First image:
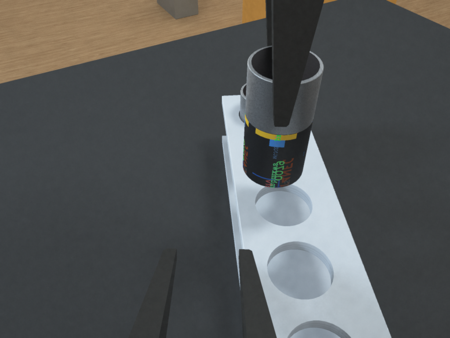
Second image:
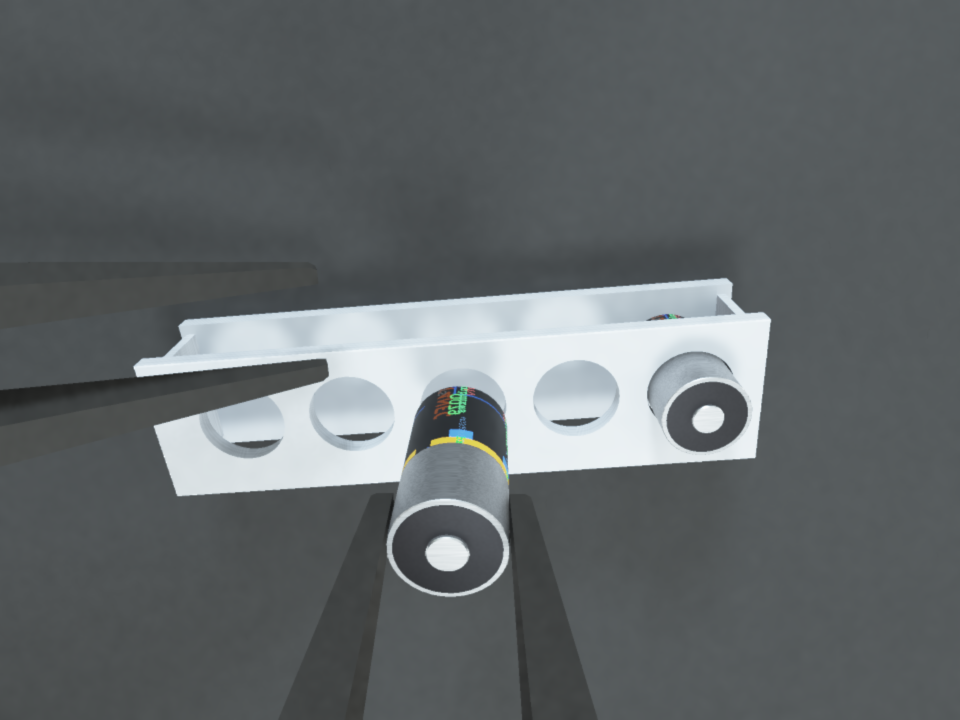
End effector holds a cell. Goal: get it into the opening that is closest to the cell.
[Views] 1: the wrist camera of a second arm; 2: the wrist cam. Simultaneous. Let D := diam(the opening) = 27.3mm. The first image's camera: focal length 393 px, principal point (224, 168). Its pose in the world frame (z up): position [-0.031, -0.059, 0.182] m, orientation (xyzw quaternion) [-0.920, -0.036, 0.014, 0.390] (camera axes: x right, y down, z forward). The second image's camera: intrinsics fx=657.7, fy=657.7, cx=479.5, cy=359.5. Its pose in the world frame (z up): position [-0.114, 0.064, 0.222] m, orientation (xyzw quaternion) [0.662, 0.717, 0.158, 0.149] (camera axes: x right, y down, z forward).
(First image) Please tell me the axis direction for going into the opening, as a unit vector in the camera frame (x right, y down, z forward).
[0.00, 0.72, 0.70]
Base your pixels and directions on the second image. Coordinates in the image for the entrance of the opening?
(463, 407)
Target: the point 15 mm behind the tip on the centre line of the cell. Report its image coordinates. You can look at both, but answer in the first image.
(275, 139)
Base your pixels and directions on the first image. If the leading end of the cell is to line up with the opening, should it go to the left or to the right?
right
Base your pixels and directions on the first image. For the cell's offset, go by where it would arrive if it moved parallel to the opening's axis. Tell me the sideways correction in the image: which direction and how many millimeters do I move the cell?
Right, 7.2 mm
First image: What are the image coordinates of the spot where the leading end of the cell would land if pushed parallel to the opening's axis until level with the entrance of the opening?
(268, 203)
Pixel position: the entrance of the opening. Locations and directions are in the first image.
(283, 203)
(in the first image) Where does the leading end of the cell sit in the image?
(272, 166)
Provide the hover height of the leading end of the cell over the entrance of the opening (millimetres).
24.7
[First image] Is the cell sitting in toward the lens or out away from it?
in
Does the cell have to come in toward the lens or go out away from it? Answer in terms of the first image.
out
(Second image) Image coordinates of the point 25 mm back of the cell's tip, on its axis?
(454, 480)
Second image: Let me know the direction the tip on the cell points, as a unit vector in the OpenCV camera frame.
[0.03, -0.42, 0.91]
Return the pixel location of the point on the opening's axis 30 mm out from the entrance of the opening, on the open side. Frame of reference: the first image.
(291, 156)
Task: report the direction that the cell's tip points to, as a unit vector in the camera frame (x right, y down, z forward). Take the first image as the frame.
[0.00, 0.70, 0.71]
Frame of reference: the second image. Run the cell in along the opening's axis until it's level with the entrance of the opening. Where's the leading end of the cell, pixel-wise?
(462, 386)
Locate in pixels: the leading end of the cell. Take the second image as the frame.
(460, 427)
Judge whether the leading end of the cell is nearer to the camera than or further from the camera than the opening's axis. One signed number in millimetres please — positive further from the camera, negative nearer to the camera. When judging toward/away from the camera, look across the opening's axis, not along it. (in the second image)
-7.4
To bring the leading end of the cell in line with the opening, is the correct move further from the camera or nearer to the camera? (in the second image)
further
